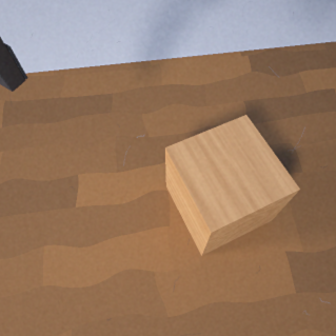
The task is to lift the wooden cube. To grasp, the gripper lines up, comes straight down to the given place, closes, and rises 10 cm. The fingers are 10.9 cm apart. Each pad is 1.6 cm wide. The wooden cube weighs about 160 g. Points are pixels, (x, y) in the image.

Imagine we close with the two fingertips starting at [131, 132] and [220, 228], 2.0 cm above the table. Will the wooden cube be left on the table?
Yes
